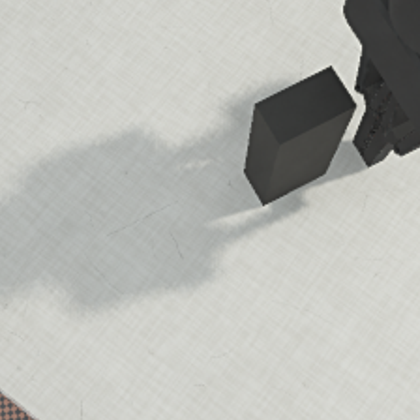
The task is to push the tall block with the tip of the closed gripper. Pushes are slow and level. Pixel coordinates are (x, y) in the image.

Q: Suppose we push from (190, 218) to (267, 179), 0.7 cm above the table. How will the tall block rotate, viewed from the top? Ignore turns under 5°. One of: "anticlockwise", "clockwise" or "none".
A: none
